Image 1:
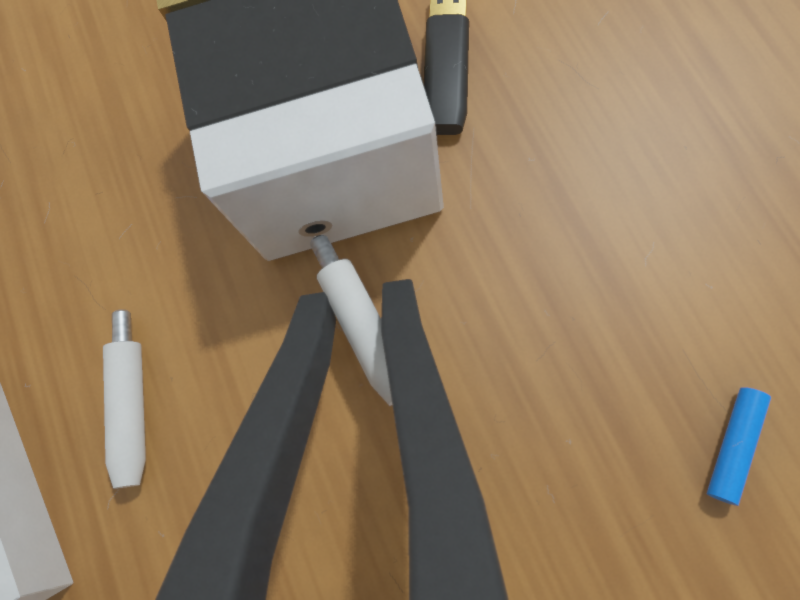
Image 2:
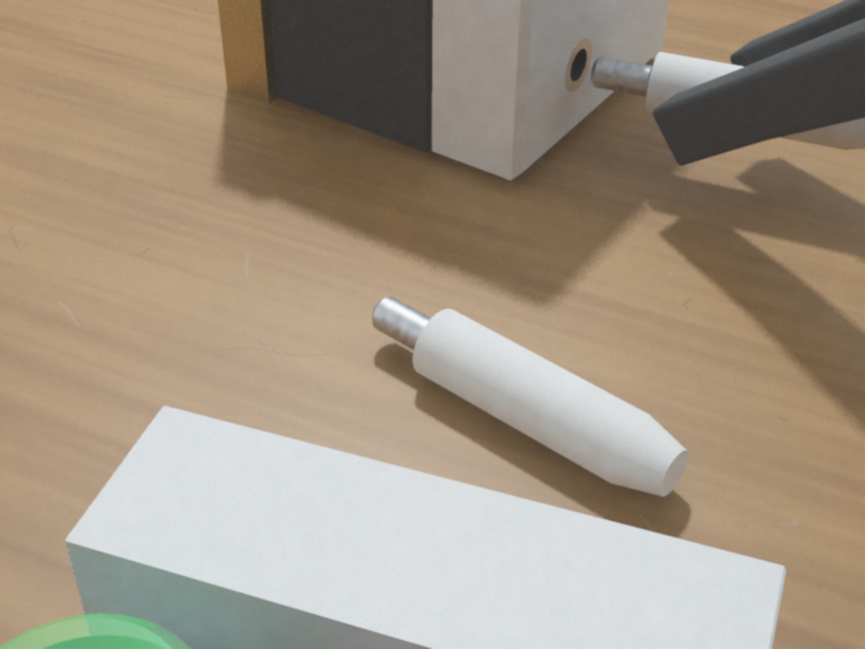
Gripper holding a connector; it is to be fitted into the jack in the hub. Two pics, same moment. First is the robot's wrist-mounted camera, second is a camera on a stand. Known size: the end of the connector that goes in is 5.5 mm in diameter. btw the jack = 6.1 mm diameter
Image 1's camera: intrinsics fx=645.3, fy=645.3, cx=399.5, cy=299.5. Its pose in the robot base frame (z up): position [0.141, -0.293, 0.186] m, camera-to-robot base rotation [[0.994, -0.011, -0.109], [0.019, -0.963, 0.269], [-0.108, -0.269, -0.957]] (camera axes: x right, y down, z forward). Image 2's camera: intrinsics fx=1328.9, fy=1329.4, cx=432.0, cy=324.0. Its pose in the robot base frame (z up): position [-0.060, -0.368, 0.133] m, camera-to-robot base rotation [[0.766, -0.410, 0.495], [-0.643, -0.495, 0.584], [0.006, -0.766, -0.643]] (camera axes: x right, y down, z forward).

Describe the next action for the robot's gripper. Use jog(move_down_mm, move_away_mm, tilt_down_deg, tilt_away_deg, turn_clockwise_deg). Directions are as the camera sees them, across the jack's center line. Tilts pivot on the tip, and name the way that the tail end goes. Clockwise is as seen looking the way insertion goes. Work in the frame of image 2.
jog(-0.2, 0.0, 7, -10, 0)
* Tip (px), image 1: (317, 238)
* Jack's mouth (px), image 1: (315, 228)
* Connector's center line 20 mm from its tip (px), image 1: (347, 296)
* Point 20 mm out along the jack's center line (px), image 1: (331, 292)
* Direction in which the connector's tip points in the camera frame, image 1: [-0.46, -0.84, 0.30]
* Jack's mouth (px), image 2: (578, 65)
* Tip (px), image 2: (593, 71)
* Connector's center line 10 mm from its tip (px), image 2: (648, 81)
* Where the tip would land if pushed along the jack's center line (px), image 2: (578, 66)
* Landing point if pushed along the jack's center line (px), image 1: (315, 229)
